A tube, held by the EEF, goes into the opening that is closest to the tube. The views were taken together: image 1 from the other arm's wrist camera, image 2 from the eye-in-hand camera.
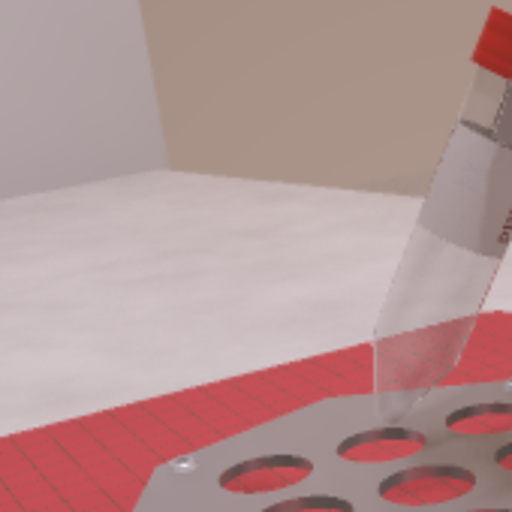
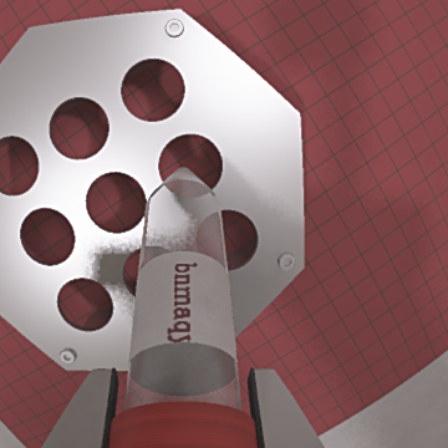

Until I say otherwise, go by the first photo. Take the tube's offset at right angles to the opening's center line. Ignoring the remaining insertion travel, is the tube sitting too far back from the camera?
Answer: No.

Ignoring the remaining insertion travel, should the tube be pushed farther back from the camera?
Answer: Yes.

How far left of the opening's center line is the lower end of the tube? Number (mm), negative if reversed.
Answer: -1.8

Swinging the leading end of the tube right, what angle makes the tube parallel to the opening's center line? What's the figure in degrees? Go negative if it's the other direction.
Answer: 28
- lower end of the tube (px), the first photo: [385, 417]
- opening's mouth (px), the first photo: [381, 444]
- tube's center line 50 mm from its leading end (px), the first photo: [462, 233]
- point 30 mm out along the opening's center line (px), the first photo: [366, 331]
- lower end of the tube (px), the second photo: [183, 174]
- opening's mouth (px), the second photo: [190, 166]
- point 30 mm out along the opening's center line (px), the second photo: [189, 173]
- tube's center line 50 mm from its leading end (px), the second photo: [183, 287]
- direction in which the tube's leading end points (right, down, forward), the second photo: [0.00, -0.58, 0.82]
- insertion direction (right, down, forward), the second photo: [0.02, -0.13, 0.99]
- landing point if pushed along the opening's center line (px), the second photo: [183, 172]
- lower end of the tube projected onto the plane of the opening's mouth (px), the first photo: [389, 447]
